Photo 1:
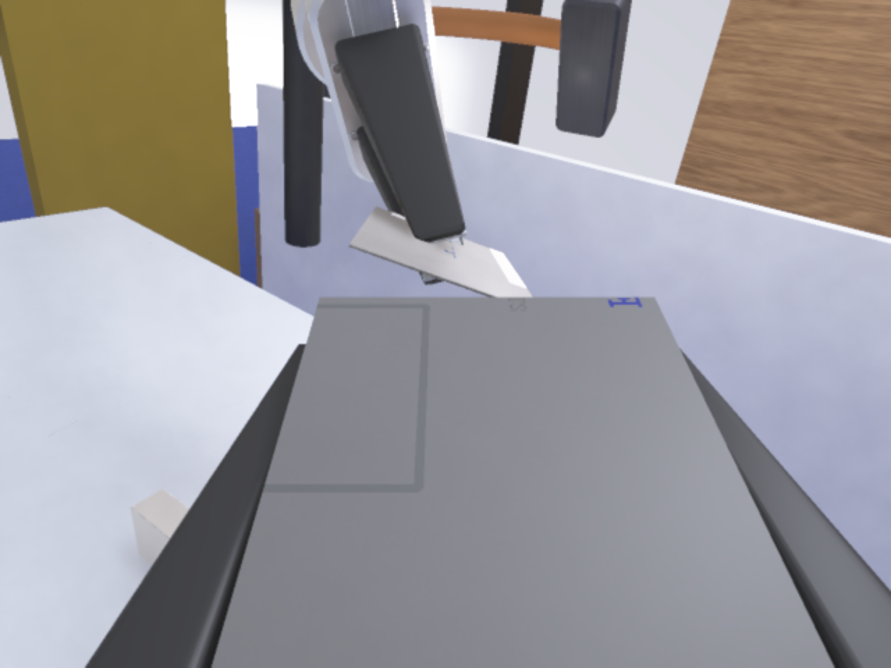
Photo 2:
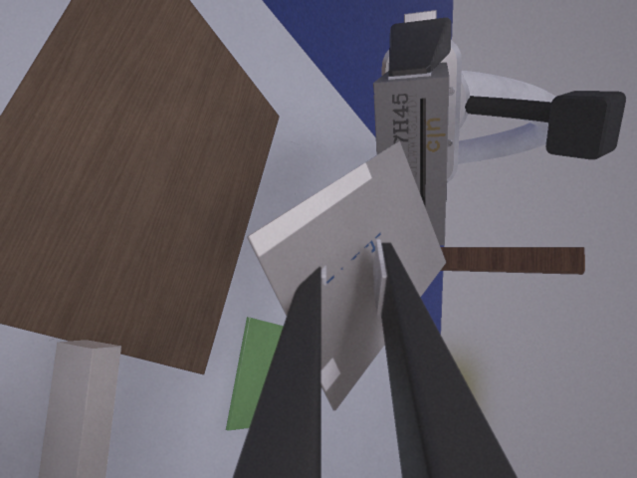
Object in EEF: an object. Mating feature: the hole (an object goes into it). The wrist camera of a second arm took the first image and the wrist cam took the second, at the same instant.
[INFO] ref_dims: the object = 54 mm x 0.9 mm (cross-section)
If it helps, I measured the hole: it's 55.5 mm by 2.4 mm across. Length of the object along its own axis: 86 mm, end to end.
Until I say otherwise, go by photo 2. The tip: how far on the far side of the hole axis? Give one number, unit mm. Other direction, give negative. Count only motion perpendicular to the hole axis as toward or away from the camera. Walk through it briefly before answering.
Photo 2: tip at [423, 204], hole at [422, 164]
Photo 1: tip at [448, 281], hole at [494, 331]
Let g be the gap along the axis, d the offset away from photo 2's camera, and s the offset to the right in photo 2
s ≈ 1.9 mm
In photo 2 it looks 15.6 mm out along the axis: 0.28 g + 0.96 d - 0.02 s = 15.6
In photo 1 it looks 14.3 mm out along the axis: 0.63 g + 0.02 d + 0.78 s = 14.3
Solving: g = 20.0 mm, d = 10.5 mm
Answer: 10.5
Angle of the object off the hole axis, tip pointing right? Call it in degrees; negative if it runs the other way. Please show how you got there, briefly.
Tip at [423, 204]
50 mm back along its center line: [361, 262]
If it were straight, that would be at [416, 264]
The difference has a component of 55.7 px left
At about 3.26 px/mm, that's 55.7 / 3.26 = 17.1 mm
Its back end leans asin(17.1 / 50) = 20° that way, so its tip points right
Answer: 20
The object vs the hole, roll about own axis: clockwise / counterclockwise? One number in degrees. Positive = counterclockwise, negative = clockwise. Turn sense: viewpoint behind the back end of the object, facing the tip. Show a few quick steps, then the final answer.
Across its tip, its midline runs from [400, 144] to [444, 259]
Matched to the hole, that would run from [422, 141] to [423, 258]
So it's rolled about 21° counterclockwise
Answer: 21
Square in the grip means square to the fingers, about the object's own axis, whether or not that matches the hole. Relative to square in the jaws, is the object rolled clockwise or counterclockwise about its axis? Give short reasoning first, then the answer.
Across its tip, its midline runs from [400, 144] to [444, 259]
Square in the fingers, that would run from [431, 142] to [415, 256]
So it's rolled about 29° counterclockwise
Answer: counterclockwise
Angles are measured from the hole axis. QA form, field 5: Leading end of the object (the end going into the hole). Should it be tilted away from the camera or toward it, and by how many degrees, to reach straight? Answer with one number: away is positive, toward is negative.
4°
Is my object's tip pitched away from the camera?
No.
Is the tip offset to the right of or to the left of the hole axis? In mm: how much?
1.9 mm right
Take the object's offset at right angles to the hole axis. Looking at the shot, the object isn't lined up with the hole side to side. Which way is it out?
Right
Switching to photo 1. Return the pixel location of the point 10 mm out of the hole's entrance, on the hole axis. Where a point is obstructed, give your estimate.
[491, 306]
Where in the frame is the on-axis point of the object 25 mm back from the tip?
[445, 261]
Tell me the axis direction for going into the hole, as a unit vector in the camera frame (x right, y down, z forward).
[0.00, 0.63, -0.78]
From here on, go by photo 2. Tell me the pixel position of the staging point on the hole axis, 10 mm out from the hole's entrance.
[422, 171]
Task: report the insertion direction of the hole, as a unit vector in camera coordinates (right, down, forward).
[0.25, -0.44, 0.86]
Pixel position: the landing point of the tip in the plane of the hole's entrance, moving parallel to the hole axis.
[424, 187]
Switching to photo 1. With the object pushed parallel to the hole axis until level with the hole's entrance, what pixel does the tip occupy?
[449, 328]
